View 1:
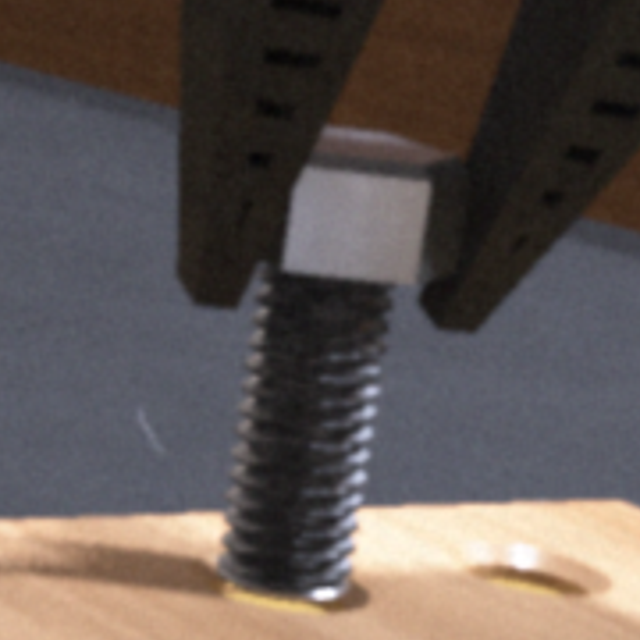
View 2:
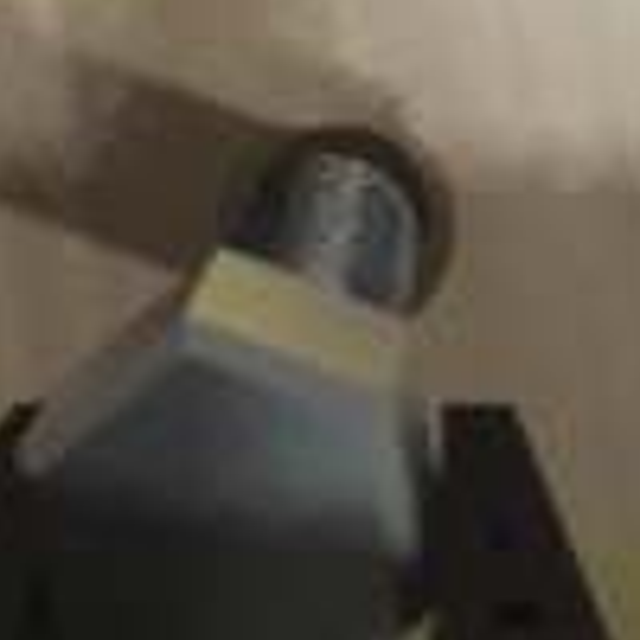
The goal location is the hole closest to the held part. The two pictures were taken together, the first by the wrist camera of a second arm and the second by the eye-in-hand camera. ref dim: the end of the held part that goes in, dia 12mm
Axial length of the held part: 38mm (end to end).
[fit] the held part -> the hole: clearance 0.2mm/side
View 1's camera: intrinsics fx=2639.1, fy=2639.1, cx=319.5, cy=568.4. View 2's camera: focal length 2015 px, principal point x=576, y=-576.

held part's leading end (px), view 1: x=282, y=582
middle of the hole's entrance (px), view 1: x=279, y=582
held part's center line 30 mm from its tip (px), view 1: x=333, y=238
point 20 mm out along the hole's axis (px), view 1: x=319, y=357
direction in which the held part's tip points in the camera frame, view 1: [-0.14, 0.95, 0.28]
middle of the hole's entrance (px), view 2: x=336, y=225
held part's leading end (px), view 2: x=331, y=240
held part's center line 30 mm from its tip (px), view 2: x=247, y=465
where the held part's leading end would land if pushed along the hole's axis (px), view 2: x=331, y=239
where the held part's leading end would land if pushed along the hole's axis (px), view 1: x=281, y=585
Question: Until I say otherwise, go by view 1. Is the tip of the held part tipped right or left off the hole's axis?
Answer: right
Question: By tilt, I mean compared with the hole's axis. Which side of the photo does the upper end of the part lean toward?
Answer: The left.
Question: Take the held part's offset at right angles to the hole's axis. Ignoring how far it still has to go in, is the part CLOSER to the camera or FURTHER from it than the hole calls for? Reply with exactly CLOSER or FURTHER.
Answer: CLOSER
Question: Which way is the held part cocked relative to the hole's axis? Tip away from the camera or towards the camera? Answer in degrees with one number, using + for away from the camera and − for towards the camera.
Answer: 1
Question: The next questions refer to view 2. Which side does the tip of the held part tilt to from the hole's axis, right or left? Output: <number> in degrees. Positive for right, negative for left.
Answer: 2
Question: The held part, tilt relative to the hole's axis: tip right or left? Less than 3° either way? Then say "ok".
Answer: ok
